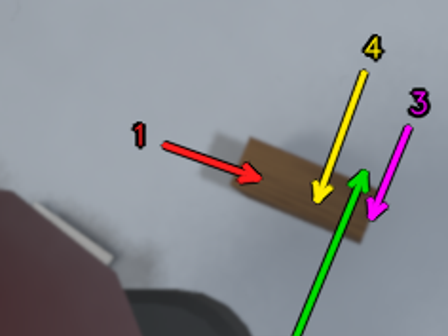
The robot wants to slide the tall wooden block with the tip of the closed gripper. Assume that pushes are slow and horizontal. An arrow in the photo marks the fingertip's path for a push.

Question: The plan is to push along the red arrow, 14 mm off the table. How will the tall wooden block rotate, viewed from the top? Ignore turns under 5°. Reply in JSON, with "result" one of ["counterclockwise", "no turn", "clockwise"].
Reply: {"result": "no turn"}

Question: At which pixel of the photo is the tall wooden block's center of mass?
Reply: [308, 194]

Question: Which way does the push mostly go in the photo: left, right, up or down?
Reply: right
